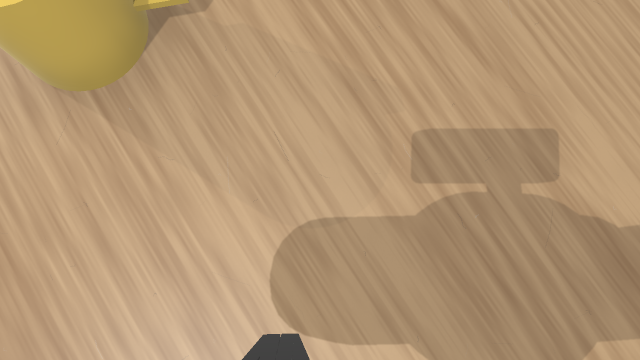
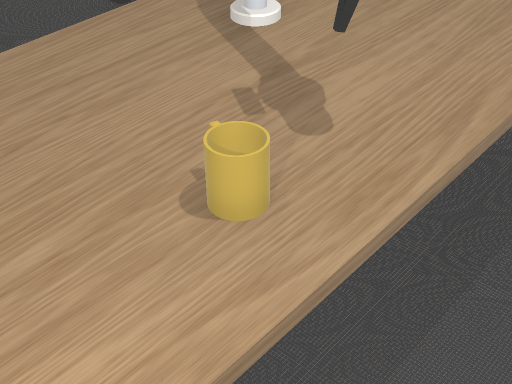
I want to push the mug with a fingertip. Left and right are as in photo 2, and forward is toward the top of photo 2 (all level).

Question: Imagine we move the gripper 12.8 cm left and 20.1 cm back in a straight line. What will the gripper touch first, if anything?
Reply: Nothing
